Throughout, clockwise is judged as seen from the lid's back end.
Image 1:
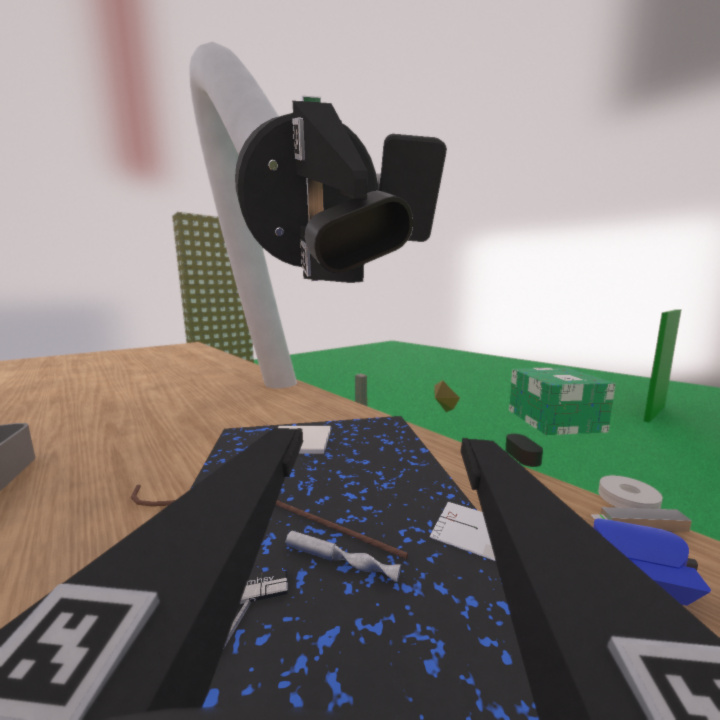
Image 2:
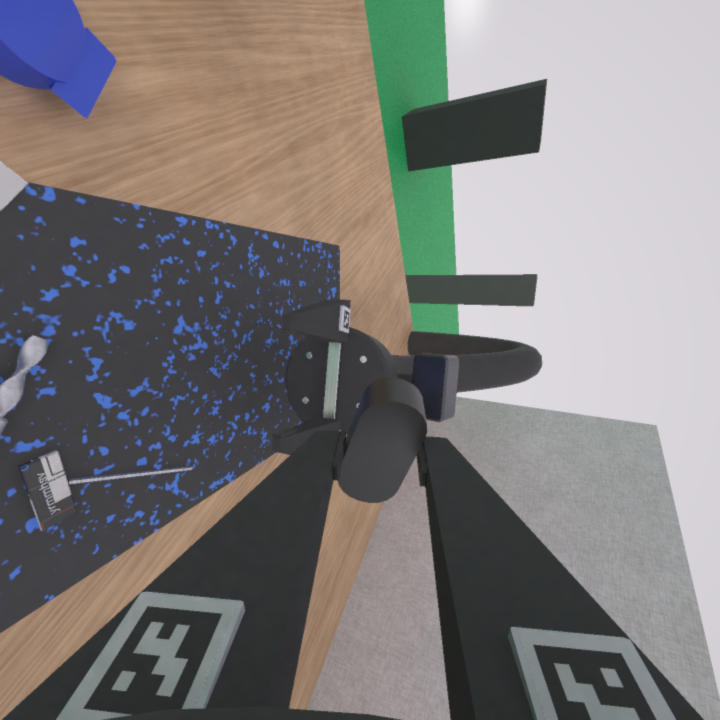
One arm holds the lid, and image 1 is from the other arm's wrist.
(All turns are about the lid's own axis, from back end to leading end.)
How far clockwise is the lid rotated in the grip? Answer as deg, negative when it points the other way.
+18
